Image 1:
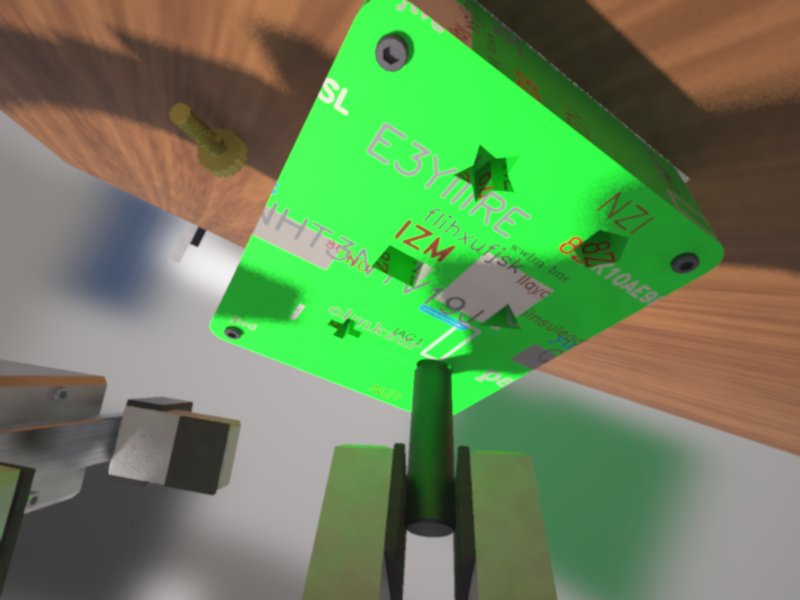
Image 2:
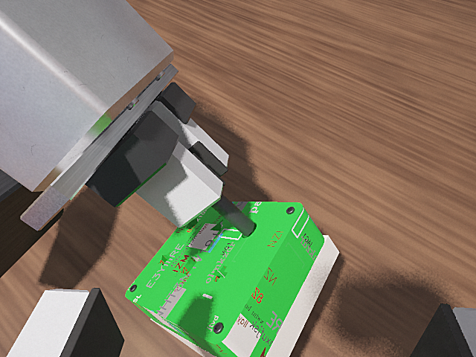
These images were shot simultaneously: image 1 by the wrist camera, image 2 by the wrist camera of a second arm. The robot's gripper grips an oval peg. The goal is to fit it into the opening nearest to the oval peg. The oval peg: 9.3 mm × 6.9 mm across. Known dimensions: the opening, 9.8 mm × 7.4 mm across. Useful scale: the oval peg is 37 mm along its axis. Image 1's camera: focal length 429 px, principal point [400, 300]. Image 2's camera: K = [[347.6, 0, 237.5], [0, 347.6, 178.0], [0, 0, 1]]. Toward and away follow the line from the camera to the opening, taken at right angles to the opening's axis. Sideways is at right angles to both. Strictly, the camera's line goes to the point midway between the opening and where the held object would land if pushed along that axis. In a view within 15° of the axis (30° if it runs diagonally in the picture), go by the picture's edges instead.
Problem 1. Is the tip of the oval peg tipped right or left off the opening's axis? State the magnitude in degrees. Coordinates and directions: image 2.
Right, 8°
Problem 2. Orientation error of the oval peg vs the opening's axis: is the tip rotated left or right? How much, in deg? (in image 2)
Right, 8°
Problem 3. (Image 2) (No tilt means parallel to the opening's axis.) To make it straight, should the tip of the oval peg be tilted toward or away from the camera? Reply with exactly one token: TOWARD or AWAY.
AWAY
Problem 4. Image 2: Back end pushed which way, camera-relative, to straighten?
Toward the camera.
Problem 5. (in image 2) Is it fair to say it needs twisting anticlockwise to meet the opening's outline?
No
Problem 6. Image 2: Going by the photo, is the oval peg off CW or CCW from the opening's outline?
It's off 35° CCW.
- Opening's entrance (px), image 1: [434, 368]
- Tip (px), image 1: [432, 371]
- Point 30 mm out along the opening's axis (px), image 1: [428, 496]
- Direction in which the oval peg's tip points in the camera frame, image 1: [0.07, -0.62, 0.78]
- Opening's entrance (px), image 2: [249, 230]
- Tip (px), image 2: [249, 229]
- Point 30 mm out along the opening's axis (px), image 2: [212, 184]
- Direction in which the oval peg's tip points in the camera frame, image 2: [0.68, 0.65, 0.34]
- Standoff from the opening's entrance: 0.7 mm
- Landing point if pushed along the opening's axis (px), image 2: [250, 230]
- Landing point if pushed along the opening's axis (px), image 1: [433, 369]
